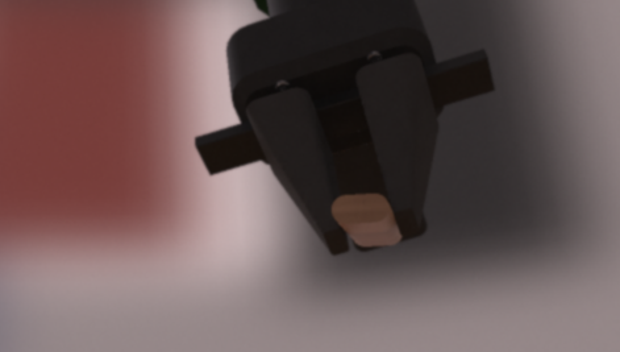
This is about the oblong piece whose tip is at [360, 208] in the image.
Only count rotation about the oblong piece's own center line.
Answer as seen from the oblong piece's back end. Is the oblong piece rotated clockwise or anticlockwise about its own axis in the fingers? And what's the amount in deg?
anticlockwise, 12.8°

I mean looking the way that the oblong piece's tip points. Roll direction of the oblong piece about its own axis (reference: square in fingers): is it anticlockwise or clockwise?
anticlockwise

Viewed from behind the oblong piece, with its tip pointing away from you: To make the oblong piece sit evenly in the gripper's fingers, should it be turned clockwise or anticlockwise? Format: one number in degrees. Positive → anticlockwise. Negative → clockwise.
-12.8
